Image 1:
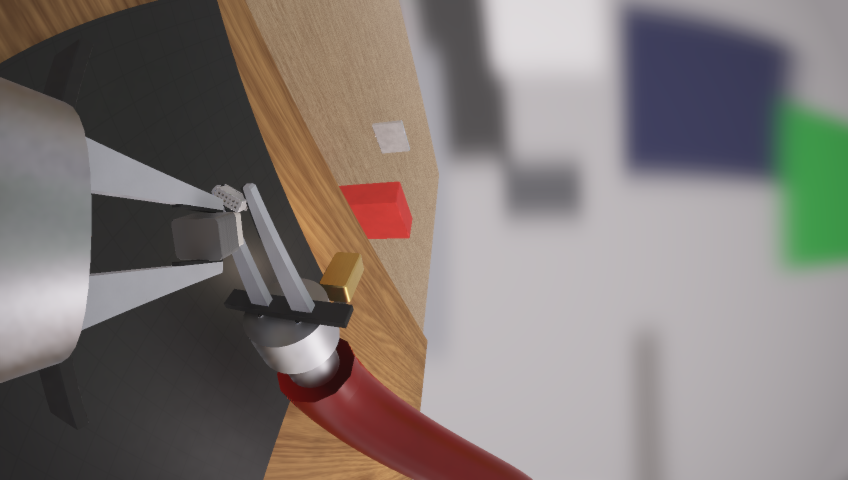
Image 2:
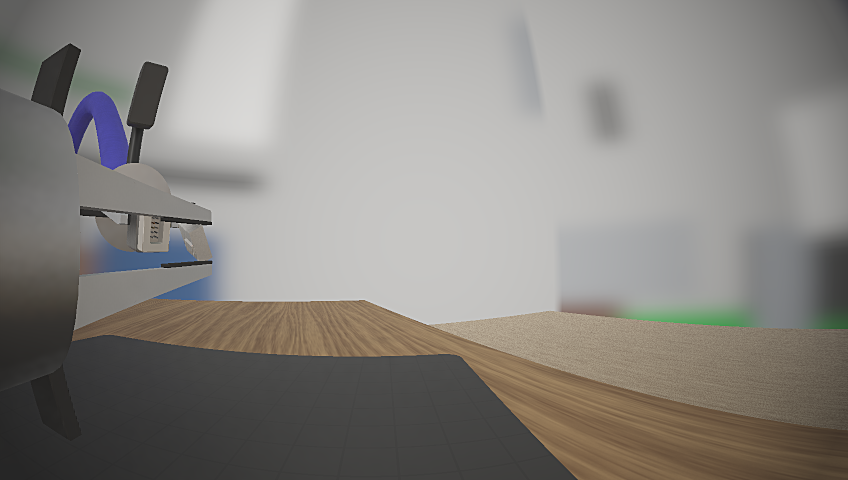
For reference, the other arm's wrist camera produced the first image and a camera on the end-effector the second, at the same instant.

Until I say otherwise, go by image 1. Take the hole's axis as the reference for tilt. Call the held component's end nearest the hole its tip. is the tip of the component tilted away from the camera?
no

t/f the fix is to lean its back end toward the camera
true

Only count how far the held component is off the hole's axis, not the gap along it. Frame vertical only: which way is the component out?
Toward the top
